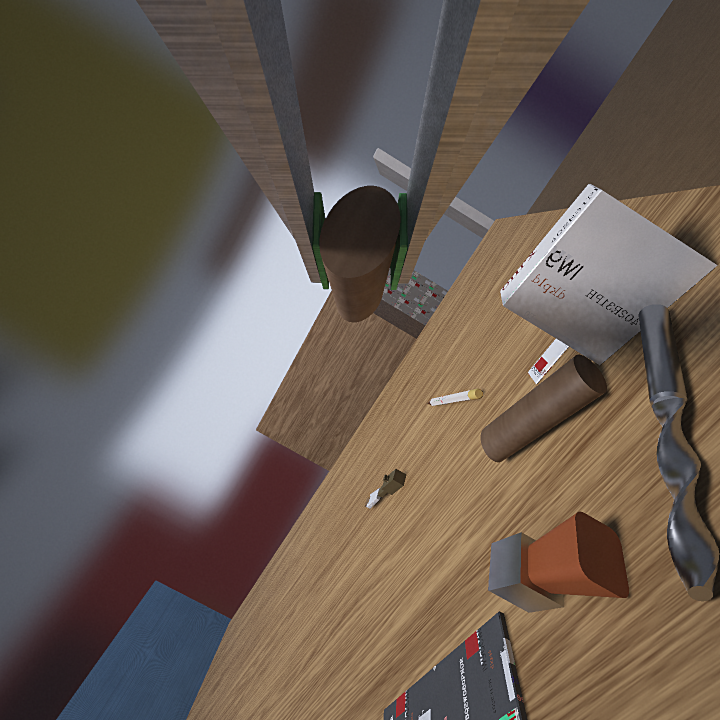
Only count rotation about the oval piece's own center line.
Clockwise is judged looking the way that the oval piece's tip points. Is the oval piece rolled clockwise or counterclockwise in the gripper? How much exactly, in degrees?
30° clockwise
